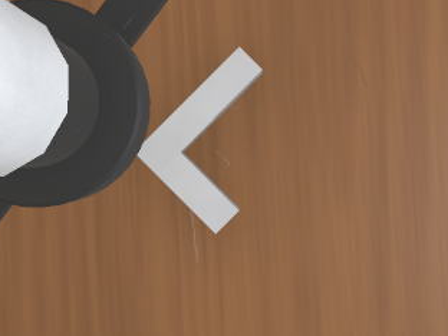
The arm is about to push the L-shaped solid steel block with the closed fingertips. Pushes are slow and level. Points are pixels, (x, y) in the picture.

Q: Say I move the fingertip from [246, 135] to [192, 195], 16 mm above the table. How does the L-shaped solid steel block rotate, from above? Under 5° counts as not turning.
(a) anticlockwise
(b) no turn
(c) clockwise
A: c
